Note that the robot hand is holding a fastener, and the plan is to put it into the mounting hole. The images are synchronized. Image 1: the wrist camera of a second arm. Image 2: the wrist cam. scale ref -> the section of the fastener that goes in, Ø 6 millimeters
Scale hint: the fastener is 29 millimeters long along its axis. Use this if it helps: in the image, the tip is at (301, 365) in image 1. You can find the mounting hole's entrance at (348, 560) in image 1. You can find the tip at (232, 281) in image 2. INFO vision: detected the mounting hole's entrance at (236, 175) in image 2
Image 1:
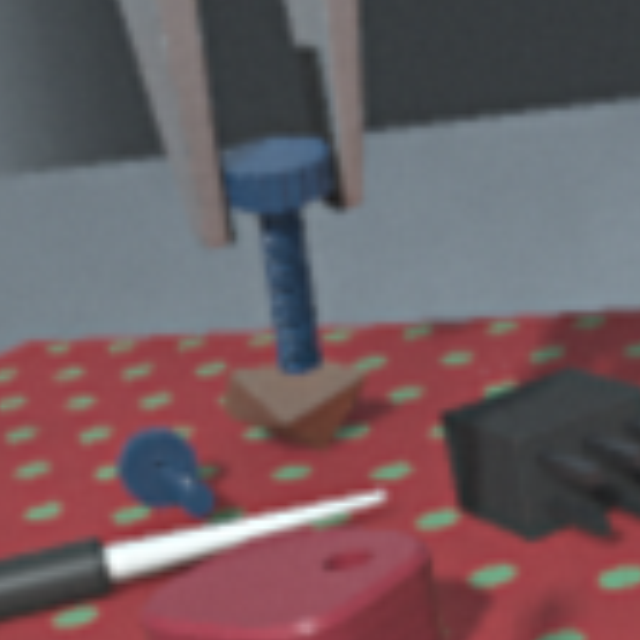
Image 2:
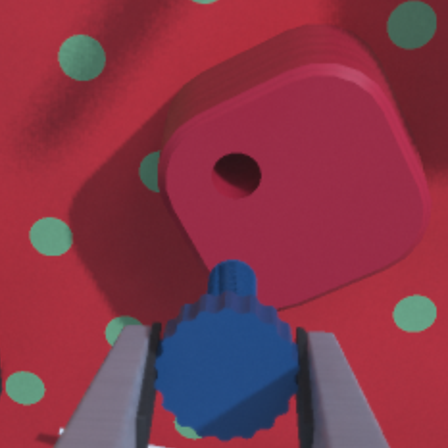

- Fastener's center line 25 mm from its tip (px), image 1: (275, 183)
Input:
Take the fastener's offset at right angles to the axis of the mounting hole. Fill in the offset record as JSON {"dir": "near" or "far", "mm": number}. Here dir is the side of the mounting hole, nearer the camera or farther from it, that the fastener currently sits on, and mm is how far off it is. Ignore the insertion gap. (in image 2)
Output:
{"dir": "far", "mm": 1.7}
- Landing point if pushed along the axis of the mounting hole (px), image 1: (342, 557)
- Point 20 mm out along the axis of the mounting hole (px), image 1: (317, 417)
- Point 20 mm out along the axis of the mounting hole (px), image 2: (233, 242)
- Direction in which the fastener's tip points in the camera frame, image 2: [0.09, -0.39, 0.91]
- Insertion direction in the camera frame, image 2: [0.08, -0.55, 0.83]
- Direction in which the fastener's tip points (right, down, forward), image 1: [0.16, 0.96, 0.24]
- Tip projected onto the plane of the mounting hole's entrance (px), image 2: (236, 187)
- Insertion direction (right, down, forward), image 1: [0.23, 0.97, 0.08]
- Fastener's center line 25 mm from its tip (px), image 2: (227, 362)
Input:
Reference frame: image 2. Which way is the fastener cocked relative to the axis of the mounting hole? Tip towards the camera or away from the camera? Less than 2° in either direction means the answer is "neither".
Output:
Away
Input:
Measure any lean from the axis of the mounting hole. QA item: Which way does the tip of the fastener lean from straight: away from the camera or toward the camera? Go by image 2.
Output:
The tip leans 9.9° away from the camera.
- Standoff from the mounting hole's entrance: 26.8 mm
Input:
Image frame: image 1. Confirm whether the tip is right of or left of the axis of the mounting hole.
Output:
Left
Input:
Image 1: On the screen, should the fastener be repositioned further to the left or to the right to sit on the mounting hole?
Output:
It should be repositioned further to the right.
